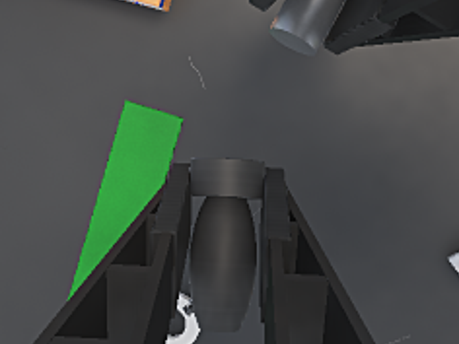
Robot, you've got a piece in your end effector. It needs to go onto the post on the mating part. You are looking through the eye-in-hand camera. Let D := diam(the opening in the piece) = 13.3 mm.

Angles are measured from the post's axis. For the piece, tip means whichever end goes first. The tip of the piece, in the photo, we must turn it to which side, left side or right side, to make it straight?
right
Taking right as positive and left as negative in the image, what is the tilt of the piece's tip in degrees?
-25°
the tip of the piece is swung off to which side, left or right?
left
